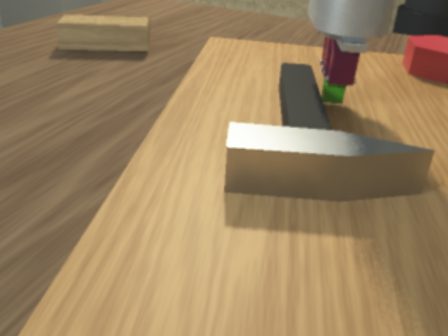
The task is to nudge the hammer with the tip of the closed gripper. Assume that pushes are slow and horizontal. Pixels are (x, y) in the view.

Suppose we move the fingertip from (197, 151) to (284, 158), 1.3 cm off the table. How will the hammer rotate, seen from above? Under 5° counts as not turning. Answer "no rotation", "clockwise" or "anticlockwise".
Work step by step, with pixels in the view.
In the view, it goes mostly right.
The center of mass is at (306, 157).
The push's line passes through the center of mass.
Pushing right, through the center of mass, slides it with almost no turn.
Answer: no rotation
